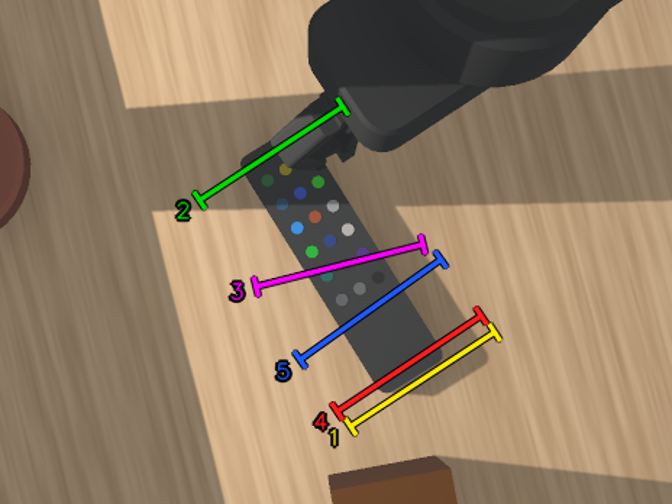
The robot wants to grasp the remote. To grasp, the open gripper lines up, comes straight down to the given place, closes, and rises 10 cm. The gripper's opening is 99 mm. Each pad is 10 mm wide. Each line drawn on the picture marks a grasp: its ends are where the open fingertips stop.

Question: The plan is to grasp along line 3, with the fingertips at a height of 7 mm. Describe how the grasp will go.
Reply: It's held firmly, and lifts cleanly.
